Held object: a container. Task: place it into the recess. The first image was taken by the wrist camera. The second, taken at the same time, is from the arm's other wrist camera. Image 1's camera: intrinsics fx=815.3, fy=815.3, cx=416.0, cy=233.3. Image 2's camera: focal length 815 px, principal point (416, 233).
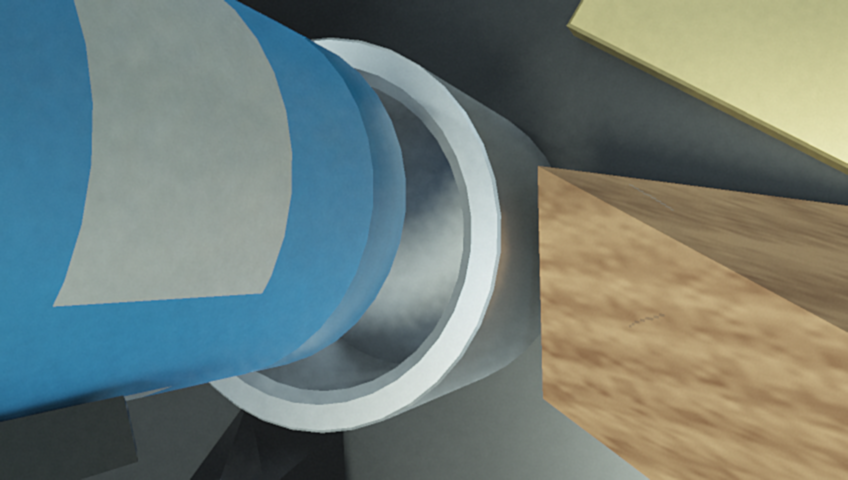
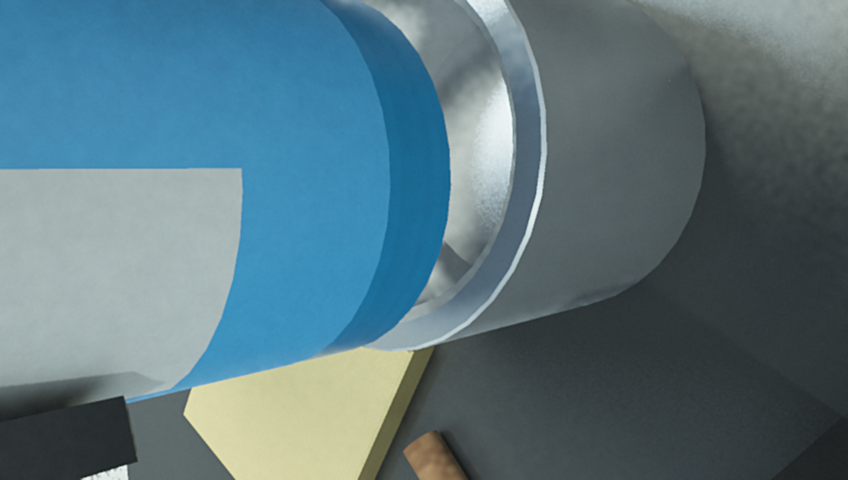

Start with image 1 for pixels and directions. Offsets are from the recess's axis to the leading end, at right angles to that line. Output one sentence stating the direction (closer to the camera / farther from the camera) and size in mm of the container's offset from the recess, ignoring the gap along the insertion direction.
The container is 2.6 mm farther from the camera.
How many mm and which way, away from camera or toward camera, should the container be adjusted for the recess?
2.6 mm toward the camera.
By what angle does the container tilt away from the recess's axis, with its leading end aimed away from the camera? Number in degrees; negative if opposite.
0
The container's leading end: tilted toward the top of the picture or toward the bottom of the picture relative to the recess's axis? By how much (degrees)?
0°
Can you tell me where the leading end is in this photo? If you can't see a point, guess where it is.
(259, 200)
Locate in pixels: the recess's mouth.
(310, 233)
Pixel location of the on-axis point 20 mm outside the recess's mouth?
(230, 227)
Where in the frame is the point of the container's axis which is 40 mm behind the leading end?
(18, 169)
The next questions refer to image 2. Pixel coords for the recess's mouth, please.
(367, 146)
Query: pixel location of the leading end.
(326, 176)
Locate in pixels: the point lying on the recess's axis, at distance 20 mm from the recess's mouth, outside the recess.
(251, 144)
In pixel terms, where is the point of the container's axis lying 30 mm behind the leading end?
(105, 179)
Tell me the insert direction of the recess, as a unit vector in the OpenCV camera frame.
[0.66, -0.07, 0.75]
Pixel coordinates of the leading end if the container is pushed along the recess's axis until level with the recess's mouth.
(380, 175)
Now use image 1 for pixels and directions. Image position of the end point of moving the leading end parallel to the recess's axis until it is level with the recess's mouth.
(297, 205)
